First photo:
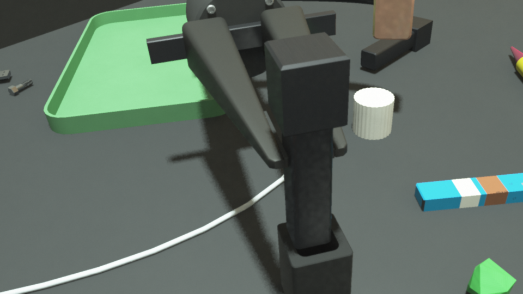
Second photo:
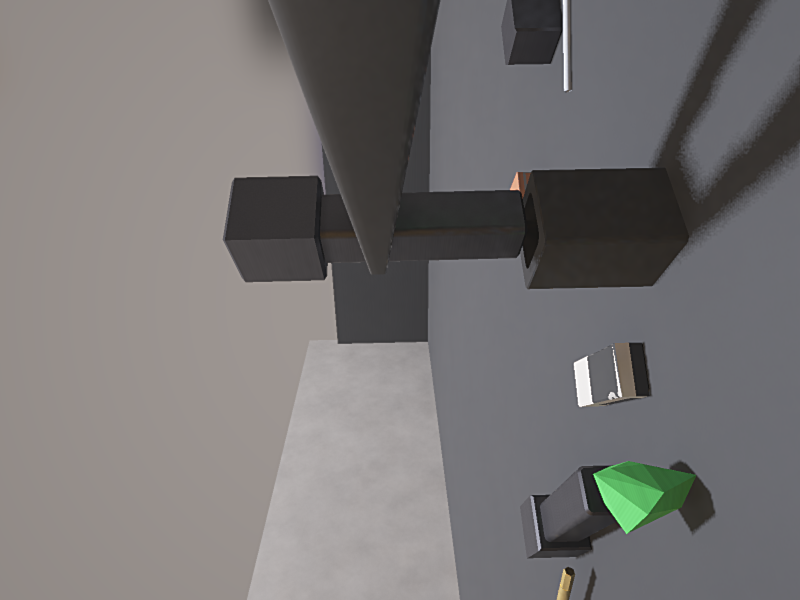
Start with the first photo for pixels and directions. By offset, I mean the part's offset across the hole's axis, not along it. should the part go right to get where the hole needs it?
yes

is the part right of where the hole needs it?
no
